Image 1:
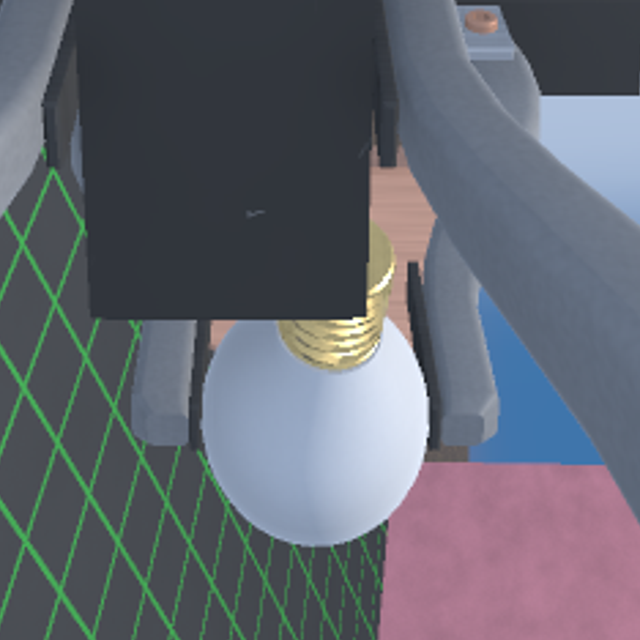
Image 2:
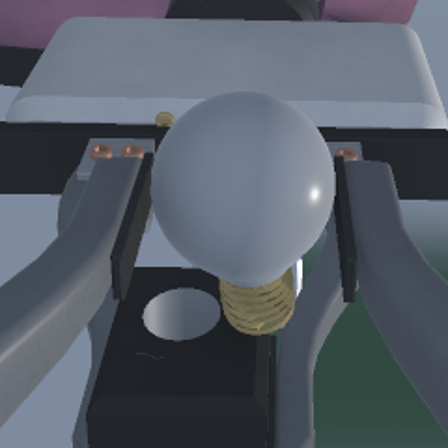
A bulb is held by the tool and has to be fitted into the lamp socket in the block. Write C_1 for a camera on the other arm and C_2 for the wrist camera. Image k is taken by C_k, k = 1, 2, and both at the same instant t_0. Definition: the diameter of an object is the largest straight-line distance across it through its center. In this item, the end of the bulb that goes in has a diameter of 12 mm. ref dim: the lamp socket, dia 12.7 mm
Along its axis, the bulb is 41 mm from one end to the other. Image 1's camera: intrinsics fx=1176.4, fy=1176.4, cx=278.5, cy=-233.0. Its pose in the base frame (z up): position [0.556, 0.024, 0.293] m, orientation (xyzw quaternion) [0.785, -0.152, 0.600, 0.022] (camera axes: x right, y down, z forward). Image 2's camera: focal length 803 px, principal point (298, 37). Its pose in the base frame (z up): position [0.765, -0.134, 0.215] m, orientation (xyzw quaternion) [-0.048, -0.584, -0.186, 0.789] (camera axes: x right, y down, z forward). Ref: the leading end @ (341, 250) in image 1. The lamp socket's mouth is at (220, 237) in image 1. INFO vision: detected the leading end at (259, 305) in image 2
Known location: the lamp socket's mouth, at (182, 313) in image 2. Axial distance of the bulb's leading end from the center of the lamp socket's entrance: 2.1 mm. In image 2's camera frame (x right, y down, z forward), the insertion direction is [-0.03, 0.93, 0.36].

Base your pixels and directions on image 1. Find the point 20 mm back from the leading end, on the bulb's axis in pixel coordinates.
(321, 369)
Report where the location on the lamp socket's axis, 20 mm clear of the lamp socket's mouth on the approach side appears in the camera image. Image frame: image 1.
(222, 392)
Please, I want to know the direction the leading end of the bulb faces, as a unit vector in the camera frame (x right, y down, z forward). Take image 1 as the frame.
[0.09, -0.88, -0.47]
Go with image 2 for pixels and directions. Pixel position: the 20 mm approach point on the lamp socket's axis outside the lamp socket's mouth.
(179, 209)
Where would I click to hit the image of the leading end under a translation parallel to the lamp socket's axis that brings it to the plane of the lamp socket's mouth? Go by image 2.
(259, 316)
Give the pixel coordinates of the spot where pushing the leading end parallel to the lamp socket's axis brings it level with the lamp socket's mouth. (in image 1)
(341, 233)
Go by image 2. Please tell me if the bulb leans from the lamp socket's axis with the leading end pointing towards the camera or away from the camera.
away
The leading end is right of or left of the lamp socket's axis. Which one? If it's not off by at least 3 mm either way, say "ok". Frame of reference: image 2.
right
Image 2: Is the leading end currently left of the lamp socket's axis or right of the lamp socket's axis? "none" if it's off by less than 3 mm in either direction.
right
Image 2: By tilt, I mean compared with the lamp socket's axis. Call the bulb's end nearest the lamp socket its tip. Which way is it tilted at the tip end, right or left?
right
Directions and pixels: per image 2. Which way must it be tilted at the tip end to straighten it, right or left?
left
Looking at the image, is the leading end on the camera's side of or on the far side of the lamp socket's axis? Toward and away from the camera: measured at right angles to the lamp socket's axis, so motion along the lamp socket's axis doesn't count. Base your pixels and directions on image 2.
camera's side
